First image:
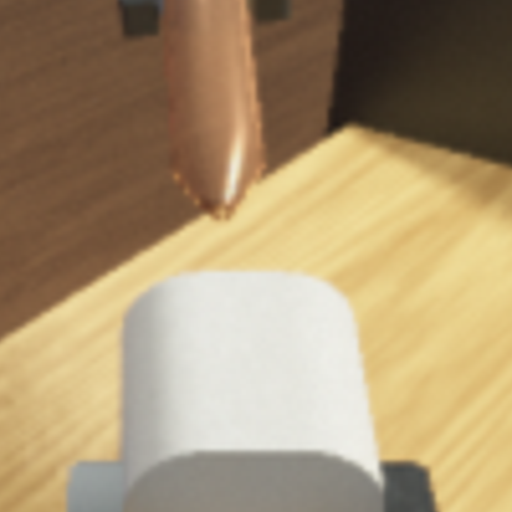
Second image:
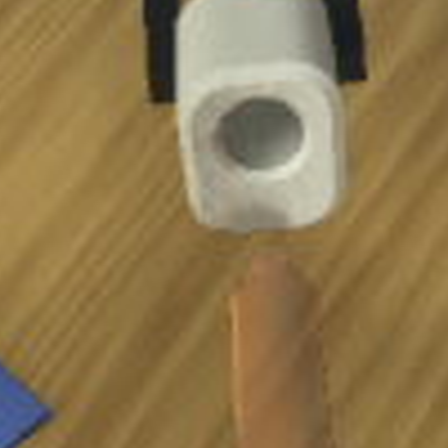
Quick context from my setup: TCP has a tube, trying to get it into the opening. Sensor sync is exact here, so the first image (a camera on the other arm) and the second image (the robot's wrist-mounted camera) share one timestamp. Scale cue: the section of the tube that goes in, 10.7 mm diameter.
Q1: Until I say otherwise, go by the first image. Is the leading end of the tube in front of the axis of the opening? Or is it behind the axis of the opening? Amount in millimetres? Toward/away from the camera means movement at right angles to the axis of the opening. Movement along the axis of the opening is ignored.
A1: 1.9 mm behind

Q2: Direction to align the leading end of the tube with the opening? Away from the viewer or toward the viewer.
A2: Toward
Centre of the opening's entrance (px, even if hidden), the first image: [233, 345]
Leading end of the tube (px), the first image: [221, 213]
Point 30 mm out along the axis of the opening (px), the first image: [218, 169]
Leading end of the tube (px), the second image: [271, 256]
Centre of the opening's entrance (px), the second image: [262, 140]
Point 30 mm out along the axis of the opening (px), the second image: [273, 271]
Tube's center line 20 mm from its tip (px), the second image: [279, 358]
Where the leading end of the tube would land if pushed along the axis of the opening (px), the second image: [262, 151]
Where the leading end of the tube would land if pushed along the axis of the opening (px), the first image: [234, 359]

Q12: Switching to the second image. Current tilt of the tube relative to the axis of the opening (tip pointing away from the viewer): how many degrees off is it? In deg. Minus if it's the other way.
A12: 0

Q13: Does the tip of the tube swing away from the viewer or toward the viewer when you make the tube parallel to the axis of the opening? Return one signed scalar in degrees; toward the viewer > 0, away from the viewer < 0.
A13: 0
